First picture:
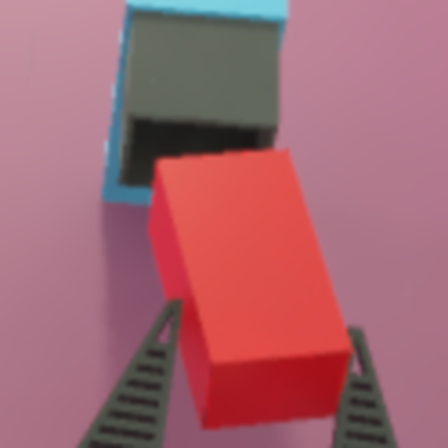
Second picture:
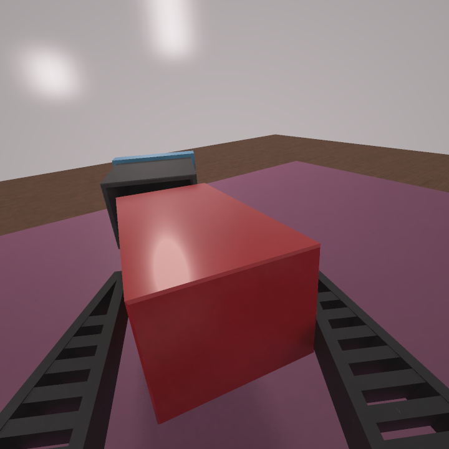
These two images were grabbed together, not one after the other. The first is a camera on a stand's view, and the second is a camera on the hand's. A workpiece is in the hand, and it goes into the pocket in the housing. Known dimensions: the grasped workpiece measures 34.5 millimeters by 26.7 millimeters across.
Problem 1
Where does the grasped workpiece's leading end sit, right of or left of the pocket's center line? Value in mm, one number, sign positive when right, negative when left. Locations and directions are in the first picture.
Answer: 5.4
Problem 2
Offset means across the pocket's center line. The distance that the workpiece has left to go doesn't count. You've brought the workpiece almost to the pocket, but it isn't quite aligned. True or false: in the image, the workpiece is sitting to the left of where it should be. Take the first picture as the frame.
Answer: False
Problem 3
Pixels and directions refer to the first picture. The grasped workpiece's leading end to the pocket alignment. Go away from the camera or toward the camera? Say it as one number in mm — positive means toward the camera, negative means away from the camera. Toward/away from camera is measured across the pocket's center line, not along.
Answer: 0.5
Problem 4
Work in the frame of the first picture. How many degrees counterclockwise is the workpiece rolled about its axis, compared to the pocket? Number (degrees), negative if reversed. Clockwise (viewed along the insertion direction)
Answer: 0
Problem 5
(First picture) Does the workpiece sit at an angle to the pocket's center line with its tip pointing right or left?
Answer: left
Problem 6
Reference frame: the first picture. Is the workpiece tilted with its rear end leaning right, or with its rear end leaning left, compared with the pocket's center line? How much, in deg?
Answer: 13 deg right
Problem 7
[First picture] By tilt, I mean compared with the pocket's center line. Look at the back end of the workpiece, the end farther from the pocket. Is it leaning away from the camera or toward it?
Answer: Toward it
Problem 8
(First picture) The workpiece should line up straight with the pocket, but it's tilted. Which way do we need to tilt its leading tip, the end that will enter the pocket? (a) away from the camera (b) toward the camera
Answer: b
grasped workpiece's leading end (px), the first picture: (216, 188)
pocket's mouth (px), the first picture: (196, 157)
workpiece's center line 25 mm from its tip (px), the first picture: (237, 260)
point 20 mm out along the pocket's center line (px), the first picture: (195, 217)
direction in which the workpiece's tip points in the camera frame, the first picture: [-0.16, -0.76, 0.63]
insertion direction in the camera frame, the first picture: [0.06, -0.82, 0.57]
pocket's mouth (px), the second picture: (155, 213)
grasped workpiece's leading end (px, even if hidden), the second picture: (168, 221)
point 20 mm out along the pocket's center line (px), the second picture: (152, 234)
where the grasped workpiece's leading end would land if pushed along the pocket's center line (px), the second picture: (168, 211)
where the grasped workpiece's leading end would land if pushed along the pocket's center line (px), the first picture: (217, 158)
